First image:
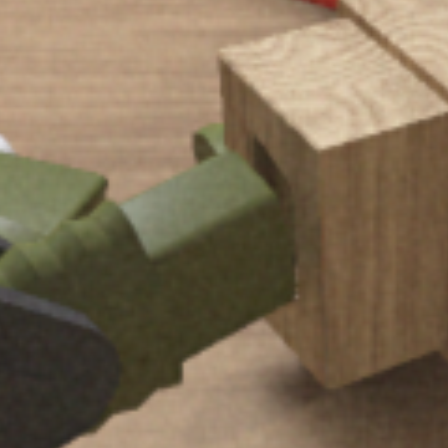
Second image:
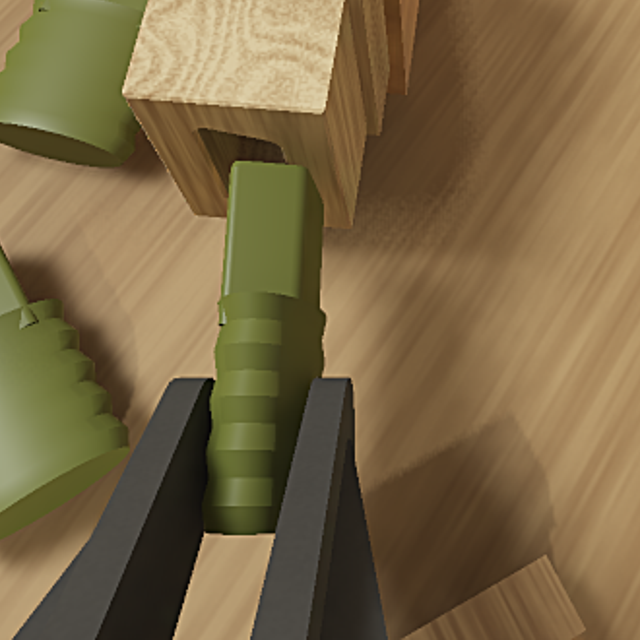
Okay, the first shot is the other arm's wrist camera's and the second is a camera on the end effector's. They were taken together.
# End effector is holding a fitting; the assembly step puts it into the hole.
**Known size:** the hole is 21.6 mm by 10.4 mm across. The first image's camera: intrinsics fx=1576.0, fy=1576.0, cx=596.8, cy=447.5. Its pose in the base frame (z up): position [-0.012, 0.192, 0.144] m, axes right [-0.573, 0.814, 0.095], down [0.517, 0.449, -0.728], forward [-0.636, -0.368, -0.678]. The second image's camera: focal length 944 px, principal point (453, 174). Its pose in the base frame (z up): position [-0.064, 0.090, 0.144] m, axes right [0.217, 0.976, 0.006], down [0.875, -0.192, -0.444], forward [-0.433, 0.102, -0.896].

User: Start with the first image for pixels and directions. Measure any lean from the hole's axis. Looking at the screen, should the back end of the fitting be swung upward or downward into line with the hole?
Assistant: upward
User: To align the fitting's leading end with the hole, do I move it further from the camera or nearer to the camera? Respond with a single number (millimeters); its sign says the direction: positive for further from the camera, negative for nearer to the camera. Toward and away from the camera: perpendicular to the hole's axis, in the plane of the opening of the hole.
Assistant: 7
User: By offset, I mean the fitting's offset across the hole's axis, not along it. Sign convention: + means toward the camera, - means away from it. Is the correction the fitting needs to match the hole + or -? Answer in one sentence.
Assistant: The correction is -.
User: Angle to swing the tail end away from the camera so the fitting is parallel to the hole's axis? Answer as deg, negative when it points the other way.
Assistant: -0.9
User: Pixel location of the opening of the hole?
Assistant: (273, 226)
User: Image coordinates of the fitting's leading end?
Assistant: (268, 231)
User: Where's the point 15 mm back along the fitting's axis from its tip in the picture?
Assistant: (158, 289)
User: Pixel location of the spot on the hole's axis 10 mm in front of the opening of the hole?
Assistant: (198, 249)
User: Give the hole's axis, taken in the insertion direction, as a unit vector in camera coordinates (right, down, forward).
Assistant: [0.79, -0.36, 0.49]
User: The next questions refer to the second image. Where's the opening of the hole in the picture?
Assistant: (250, 170)
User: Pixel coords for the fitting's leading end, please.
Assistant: (282, 185)
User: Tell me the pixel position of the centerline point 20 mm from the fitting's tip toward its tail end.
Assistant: (273, 338)
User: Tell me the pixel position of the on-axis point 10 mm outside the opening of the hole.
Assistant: (236, 238)
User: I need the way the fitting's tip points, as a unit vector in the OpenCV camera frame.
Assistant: [0.00, -0.95, 0.32]
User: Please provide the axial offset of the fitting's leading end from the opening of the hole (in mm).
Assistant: 4 mm
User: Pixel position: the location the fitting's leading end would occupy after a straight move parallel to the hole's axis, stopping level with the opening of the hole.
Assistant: (286, 161)
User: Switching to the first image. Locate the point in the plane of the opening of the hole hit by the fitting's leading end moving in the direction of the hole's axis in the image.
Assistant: (294, 222)
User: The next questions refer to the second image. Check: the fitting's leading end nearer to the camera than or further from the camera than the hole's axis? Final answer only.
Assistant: nearer
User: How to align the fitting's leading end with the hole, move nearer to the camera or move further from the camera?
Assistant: further
